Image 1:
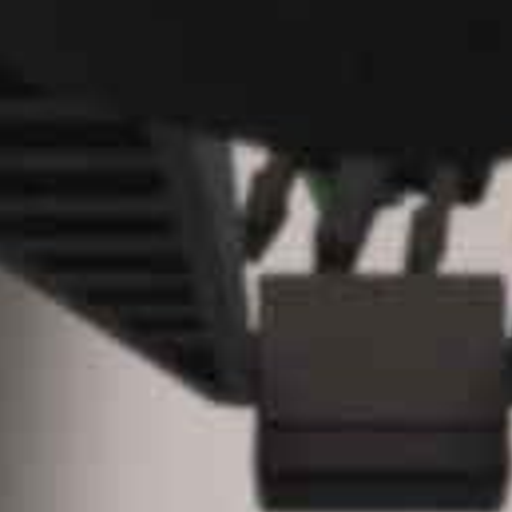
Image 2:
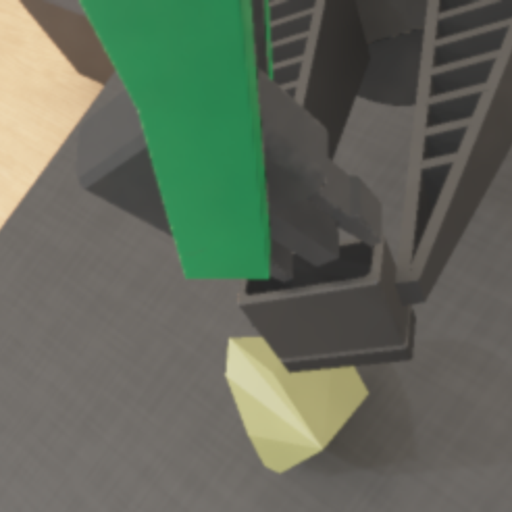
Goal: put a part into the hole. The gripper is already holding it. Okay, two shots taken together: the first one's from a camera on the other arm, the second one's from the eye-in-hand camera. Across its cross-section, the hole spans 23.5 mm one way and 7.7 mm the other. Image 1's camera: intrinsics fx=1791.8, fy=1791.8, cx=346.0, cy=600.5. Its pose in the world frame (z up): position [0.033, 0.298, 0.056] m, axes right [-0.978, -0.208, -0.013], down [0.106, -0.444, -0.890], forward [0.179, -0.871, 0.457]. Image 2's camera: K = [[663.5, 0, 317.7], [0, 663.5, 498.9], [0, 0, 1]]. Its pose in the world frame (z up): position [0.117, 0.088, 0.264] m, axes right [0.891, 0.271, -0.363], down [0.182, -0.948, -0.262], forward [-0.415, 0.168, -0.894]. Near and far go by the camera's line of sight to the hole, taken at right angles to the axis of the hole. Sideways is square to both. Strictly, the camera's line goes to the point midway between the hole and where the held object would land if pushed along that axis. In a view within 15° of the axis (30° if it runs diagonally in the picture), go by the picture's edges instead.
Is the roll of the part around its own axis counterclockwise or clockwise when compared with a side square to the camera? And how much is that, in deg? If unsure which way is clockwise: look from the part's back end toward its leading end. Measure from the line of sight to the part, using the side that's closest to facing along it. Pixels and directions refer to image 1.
14° clockwise
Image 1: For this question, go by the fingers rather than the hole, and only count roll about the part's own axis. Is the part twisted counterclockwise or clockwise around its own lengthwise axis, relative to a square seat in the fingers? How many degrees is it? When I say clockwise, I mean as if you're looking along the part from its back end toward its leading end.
10° clockwise
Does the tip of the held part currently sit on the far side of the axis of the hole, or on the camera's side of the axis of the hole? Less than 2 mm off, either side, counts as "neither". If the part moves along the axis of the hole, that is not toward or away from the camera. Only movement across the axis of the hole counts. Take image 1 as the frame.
neither
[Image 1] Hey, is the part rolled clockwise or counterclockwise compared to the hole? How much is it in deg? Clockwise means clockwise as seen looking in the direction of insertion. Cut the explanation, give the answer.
0°
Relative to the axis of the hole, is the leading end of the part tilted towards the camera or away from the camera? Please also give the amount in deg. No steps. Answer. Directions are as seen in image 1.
14° towards
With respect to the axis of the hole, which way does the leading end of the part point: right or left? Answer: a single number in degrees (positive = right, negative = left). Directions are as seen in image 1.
-16
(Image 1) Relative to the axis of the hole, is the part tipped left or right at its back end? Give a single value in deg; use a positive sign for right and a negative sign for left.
16
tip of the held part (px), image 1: [330, 260]
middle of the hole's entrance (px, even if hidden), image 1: [380, 296]
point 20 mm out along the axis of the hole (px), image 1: [379, 138]
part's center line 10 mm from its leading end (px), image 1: [355, 198]
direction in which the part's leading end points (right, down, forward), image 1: [-0.28, 0.79, -0.54]
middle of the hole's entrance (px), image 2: [307, 268]
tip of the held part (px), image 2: [329, 244]
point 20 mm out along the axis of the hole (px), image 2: [255, 176]
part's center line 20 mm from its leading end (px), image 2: [242, 183]
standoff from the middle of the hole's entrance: 4 mm
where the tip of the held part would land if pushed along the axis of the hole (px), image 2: [337, 260]
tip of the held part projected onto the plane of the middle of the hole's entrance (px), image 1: [329, 293]
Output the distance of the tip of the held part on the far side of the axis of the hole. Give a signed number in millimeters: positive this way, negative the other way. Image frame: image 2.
-2
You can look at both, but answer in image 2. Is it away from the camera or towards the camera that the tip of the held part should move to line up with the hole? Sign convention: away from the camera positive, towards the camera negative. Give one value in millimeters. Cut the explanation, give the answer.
2
